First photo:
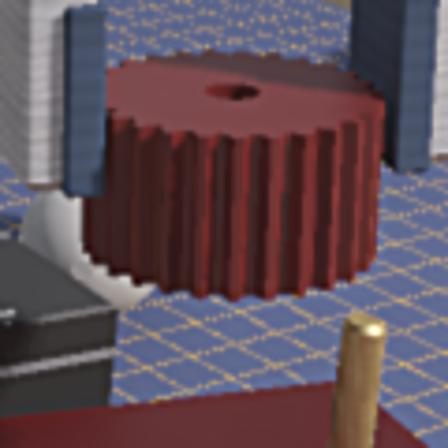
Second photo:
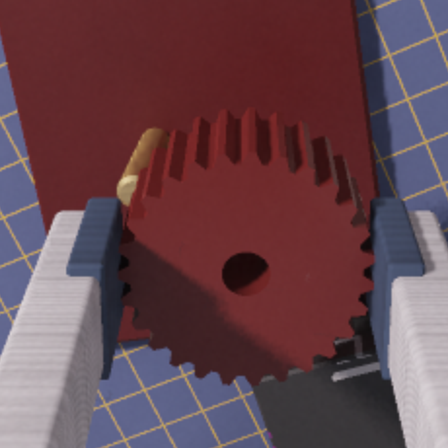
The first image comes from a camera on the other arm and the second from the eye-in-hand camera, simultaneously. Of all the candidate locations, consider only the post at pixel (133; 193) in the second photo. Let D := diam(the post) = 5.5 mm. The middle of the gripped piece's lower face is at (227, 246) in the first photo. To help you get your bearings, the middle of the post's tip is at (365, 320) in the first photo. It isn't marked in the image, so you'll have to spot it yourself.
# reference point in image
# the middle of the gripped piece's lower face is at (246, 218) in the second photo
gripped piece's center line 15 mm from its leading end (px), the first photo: (231, 128)
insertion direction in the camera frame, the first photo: [-0.06, 0.95, 0.31]
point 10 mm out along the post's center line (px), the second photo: (123, 215)
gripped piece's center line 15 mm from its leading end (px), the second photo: (246, 260)
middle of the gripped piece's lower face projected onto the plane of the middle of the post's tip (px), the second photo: (249, 196)
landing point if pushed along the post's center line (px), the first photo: (219, 324)
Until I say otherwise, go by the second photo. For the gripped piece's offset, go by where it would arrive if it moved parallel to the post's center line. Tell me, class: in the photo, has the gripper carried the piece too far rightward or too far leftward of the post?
It has carried it too far rightward.
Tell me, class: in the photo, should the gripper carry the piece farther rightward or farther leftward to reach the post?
It should carry it farther leftward.
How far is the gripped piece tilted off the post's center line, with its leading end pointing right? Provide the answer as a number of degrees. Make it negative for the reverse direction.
-4
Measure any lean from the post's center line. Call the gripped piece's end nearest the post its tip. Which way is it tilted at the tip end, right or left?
left
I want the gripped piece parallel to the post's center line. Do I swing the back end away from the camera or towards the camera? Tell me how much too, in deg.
towards, 1°
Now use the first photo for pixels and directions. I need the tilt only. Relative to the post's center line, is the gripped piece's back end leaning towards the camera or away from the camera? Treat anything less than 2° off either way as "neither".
neither
